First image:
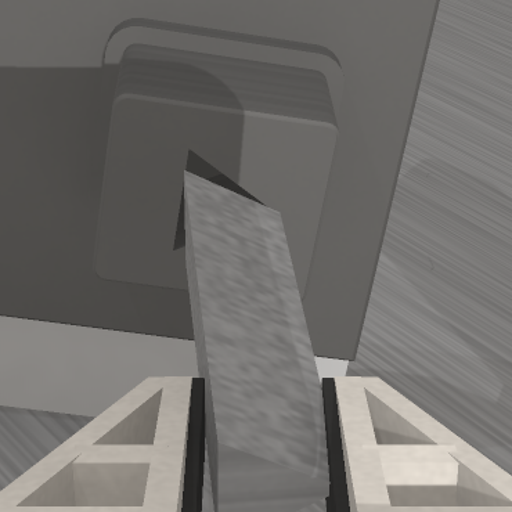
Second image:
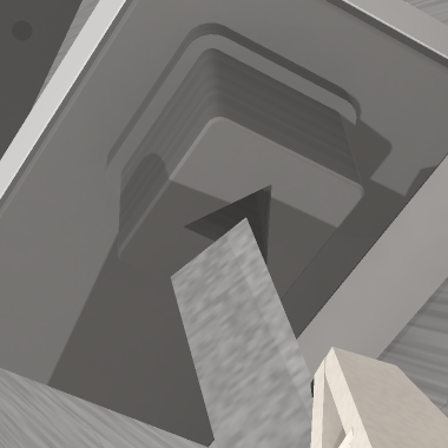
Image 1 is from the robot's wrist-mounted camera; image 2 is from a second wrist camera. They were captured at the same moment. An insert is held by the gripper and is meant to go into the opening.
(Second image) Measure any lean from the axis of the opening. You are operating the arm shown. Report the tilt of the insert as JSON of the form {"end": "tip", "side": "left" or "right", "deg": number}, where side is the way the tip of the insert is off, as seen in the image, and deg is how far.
{"end": "tip", "side": "left", "deg": 9}
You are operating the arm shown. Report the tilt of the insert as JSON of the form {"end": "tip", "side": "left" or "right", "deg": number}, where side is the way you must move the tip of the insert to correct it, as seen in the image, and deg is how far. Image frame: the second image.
{"end": "tip", "side": "right", "deg": 9}
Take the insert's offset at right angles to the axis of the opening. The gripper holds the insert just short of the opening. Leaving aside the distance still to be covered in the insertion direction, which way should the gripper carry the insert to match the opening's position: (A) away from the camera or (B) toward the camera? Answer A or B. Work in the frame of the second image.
A
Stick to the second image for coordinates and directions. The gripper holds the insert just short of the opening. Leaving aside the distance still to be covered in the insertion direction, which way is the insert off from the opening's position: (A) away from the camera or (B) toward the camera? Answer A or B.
B
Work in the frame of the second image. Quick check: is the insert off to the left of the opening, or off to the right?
It's off to the left.
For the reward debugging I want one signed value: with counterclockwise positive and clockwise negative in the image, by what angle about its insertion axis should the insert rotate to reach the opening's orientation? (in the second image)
-9°
